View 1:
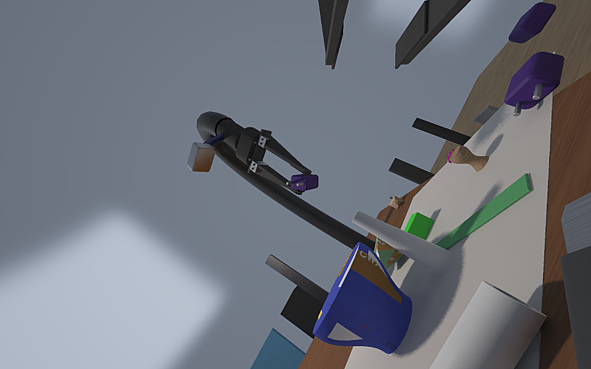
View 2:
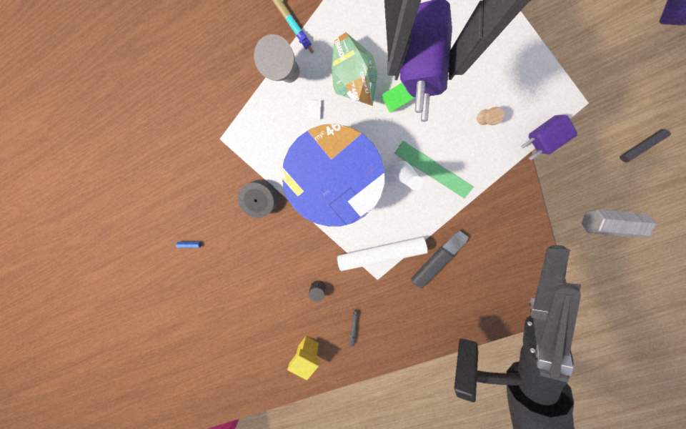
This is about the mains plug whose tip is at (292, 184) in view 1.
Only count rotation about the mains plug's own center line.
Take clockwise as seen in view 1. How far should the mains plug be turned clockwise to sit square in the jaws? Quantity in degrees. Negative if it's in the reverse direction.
23.5

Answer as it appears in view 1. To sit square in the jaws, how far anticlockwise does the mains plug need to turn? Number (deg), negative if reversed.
-23.5

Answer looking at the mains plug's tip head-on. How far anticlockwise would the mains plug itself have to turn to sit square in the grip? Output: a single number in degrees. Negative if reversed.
-23.5
